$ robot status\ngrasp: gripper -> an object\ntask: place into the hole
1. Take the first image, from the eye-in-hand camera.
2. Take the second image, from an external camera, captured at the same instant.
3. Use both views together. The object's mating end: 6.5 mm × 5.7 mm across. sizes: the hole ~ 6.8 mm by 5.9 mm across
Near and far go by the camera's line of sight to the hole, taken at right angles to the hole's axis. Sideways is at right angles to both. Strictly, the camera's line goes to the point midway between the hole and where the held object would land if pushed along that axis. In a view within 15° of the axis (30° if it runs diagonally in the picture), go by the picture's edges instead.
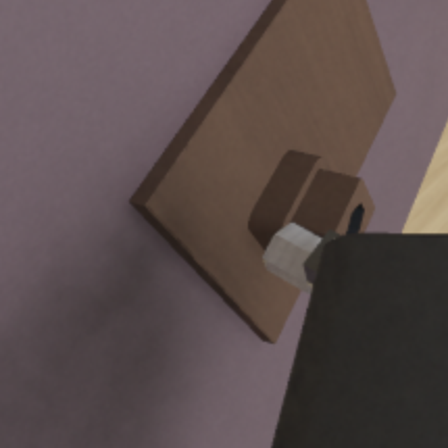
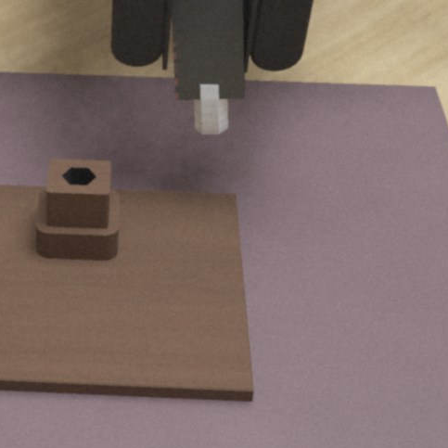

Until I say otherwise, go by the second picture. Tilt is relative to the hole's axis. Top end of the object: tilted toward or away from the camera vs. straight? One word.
away
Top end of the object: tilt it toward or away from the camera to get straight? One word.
toward
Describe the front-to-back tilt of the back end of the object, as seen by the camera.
Leaning away from the camera
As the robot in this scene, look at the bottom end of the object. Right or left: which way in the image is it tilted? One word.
right
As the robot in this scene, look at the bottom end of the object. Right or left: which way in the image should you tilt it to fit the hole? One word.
left
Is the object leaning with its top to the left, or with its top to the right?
Top to the left
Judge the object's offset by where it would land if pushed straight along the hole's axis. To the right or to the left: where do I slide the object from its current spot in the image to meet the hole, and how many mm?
To the left, 25.2 mm
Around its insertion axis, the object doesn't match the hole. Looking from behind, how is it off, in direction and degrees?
Clockwise by 5.8°
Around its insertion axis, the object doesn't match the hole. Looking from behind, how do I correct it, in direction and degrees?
Counter-clockwise by 5.8°
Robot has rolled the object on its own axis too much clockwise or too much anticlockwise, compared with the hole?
clockwise
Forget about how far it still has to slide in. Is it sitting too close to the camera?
No
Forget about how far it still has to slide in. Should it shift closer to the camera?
Yes
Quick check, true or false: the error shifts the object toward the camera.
False
